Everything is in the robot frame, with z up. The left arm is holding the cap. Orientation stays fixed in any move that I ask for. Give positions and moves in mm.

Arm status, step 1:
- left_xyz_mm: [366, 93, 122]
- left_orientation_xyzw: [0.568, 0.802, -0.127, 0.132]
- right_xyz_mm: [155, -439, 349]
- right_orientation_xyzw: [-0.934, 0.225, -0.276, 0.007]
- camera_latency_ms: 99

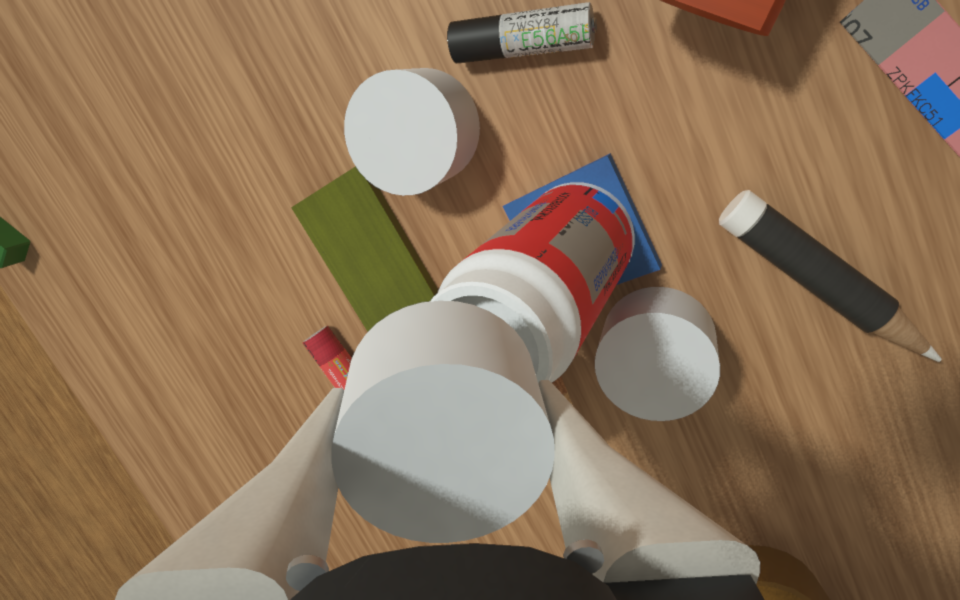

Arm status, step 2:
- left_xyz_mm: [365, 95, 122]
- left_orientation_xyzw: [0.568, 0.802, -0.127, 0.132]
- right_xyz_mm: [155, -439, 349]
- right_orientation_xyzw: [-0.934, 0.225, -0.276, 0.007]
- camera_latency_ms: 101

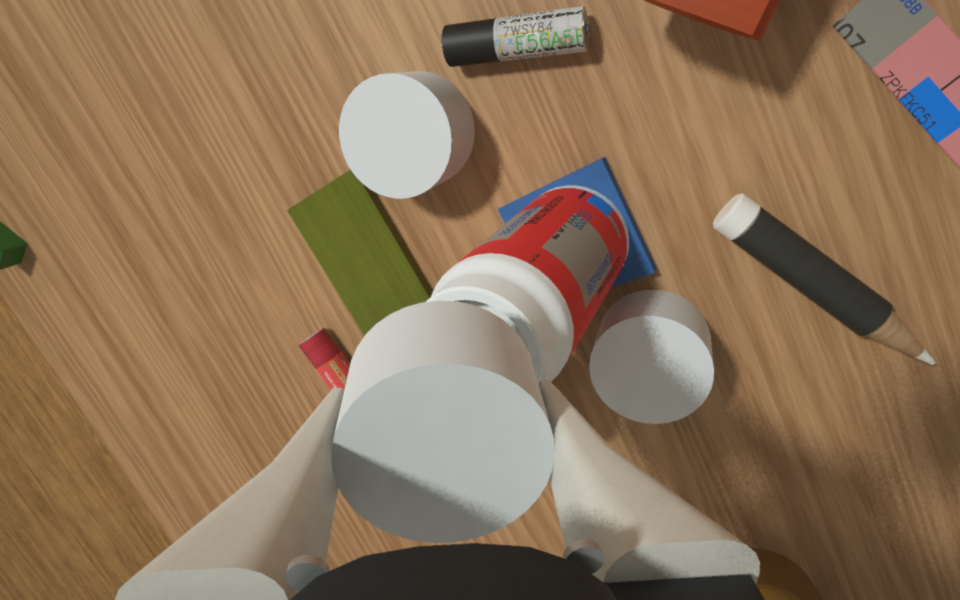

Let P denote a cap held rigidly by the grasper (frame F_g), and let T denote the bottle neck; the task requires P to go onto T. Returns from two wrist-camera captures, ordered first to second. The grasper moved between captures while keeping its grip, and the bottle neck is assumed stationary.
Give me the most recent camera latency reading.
101 ms

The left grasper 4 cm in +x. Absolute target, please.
[405, 95, 122]

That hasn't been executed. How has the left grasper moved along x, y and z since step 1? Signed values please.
[-1, 2, 0]
